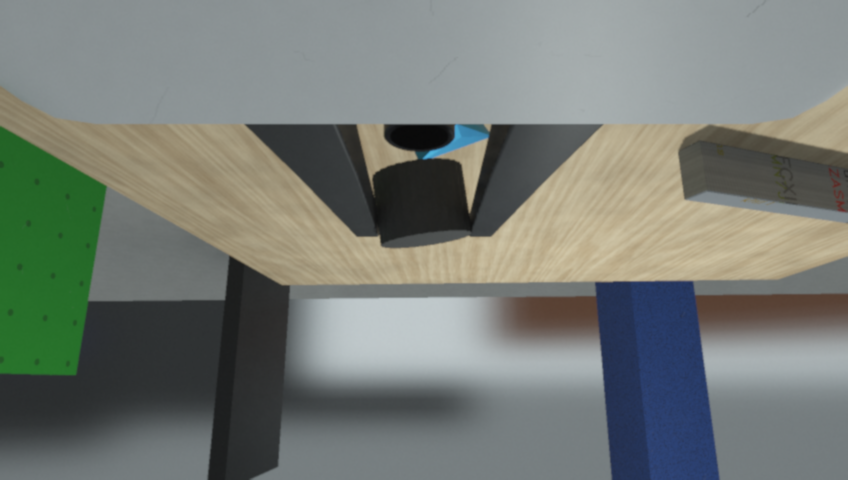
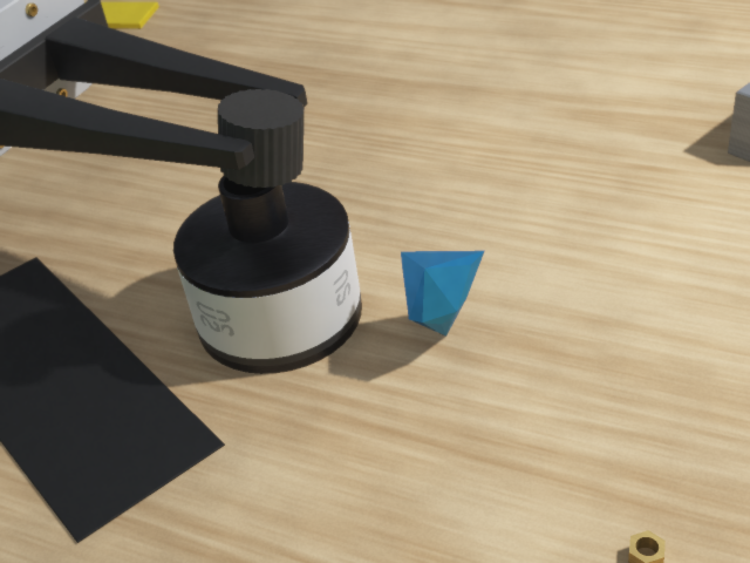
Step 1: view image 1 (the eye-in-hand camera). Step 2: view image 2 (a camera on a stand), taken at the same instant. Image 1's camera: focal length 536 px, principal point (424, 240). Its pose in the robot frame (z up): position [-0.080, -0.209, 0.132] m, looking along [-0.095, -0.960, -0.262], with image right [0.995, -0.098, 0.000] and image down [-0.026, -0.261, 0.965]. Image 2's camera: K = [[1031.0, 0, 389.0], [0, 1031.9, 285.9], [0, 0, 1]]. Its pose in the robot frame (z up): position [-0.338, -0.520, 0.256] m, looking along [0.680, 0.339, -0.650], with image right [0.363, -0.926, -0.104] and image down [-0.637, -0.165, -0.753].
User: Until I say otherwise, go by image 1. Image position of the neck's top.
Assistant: (419, 137)

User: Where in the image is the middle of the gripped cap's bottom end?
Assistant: (416, 172)

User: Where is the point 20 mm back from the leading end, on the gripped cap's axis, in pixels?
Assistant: (426, 237)

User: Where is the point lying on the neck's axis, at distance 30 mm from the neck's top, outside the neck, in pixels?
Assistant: (419, 235)

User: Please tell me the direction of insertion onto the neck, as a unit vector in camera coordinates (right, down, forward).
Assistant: [0.00, -0.97, 0.26]

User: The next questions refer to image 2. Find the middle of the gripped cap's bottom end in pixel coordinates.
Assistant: (261, 165)

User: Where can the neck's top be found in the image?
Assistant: (248, 180)

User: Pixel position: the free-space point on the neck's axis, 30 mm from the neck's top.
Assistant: (230, 102)

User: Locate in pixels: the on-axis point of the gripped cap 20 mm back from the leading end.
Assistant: (261, 111)

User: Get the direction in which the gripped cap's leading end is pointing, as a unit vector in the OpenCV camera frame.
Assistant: [-0.07, 0.80, 0.60]

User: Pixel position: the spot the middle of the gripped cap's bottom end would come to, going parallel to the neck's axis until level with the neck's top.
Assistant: (265, 185)

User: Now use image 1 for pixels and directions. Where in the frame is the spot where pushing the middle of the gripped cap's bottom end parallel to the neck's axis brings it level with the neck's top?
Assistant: (417, 148)

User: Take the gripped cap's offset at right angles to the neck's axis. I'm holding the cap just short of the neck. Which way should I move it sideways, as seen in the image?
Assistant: Right.

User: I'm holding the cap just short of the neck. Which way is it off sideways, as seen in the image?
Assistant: Left.

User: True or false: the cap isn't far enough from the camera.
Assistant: False

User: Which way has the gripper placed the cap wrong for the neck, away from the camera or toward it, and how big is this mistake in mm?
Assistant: Away from the camera, 7.4 mm.

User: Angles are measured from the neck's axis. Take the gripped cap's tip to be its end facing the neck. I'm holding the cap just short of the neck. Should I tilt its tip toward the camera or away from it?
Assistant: Away from the camera.

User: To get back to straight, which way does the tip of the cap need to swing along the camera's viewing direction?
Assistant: Away from the camera

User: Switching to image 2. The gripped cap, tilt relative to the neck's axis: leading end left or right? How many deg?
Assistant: left, 11 degrees

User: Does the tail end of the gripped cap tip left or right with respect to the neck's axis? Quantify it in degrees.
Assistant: right, 11 degrees
